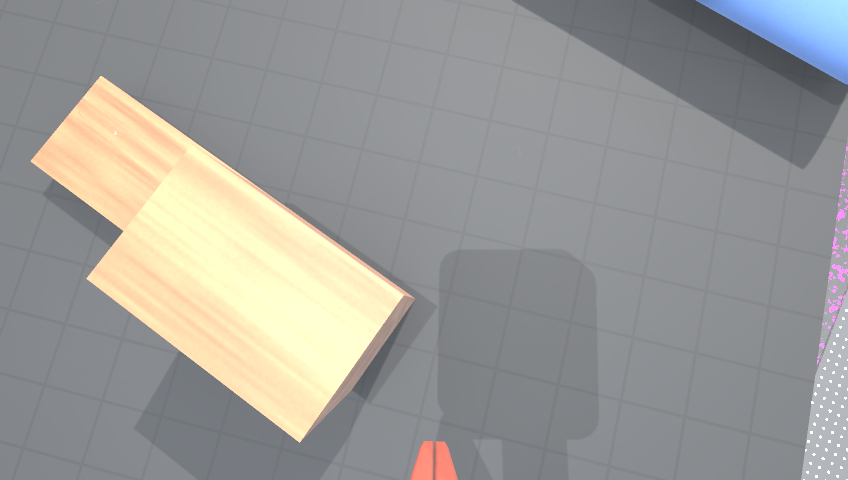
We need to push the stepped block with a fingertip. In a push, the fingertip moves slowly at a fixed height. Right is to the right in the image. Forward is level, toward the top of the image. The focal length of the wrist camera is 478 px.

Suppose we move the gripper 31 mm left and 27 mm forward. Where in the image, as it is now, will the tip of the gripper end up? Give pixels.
(288, 312)

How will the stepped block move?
It slides along with almost no turn.

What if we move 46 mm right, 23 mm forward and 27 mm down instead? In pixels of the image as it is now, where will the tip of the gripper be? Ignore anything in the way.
(609, 325)
